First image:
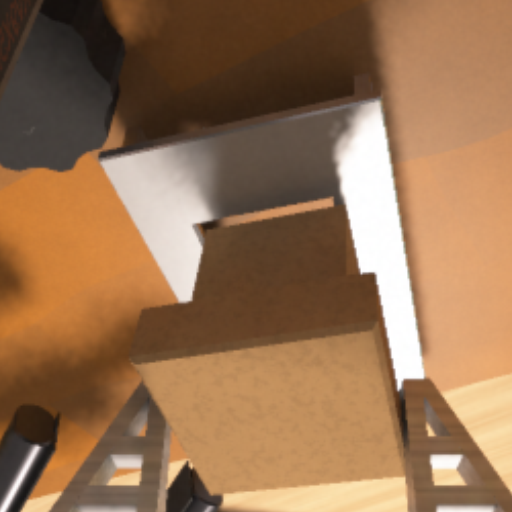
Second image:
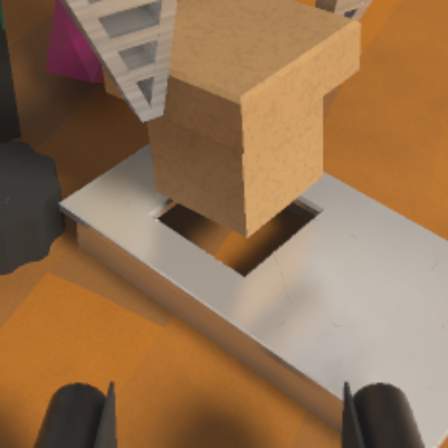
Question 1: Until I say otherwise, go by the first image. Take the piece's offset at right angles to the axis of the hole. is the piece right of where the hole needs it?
yes

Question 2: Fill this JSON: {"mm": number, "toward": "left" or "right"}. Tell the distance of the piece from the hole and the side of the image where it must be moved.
{"mm": 2.5, "toward": "left"}

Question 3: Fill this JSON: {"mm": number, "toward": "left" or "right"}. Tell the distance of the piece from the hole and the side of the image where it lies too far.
{"mm": 2.5, "toward": "right"}

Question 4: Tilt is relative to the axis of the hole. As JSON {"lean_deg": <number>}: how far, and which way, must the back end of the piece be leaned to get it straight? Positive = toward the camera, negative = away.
{"lean_deg": -6.9}

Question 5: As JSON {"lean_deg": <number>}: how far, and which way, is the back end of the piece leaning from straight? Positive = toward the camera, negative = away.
{"lean_deg": 6.9}

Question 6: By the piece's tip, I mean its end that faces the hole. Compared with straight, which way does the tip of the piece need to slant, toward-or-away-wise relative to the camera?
Toward the camera

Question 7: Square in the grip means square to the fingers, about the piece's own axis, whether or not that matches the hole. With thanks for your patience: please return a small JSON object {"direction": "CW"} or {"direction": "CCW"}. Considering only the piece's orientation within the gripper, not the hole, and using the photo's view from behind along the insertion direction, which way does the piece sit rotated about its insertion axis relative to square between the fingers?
{"direction": "CCW"}

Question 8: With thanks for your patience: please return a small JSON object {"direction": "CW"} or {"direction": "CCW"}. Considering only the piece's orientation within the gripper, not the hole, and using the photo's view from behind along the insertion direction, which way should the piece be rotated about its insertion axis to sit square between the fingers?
{"direction": "CW"}

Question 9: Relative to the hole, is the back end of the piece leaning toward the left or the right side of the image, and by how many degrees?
Toward the left side, 1.9 degrees

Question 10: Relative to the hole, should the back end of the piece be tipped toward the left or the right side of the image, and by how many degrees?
Toward the right side, 1.9 degrees

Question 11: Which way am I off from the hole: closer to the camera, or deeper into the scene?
Closer to the camera.
